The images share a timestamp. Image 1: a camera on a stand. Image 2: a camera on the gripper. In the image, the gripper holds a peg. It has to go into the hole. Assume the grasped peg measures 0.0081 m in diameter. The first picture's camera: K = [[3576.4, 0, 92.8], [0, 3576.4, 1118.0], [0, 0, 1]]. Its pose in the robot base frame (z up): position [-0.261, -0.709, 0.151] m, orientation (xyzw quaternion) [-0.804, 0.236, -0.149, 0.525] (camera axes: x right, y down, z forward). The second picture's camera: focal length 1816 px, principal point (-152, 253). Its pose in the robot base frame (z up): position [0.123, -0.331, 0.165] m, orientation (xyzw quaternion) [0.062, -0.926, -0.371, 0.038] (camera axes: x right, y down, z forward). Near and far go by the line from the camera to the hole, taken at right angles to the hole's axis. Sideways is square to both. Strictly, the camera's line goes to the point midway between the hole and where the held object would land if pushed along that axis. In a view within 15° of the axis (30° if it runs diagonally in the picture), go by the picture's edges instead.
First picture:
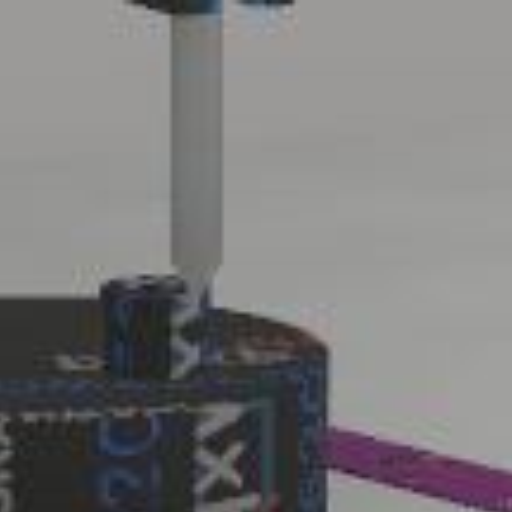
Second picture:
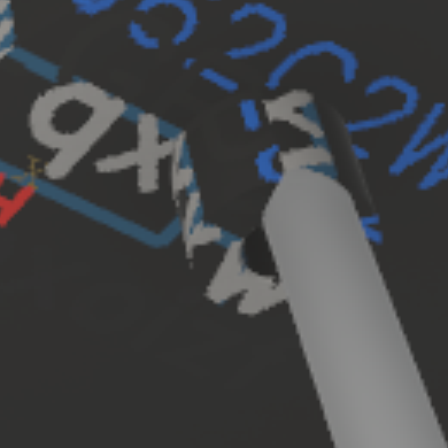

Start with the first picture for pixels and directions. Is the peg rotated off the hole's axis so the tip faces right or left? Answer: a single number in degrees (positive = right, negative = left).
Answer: 0
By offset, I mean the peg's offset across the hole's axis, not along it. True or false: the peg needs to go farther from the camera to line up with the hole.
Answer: True
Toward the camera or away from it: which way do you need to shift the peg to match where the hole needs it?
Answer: Away
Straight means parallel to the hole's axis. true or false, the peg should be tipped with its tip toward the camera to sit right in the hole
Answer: true
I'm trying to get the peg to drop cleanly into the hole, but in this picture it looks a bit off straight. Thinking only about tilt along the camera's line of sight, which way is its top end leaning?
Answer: Toward the camera
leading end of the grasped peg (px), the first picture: (196, 292)
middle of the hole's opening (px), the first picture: (155, 285)
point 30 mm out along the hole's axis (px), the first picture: (155, 95)
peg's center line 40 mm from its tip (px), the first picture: (196, 35)
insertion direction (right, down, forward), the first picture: [0.01, 0.92, 0.40]
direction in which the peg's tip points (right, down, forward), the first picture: [0.01, 0.90, 0.43]
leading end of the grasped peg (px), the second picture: (295, 178)
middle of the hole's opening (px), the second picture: (285, 249)
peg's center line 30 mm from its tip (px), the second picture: (381, 421)
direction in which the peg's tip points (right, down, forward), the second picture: [-0.05, -0.68, 0.74]
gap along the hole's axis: 0.2 mm
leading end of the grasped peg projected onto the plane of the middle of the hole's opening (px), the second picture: (294, 176)
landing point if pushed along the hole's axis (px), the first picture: (196, 293)
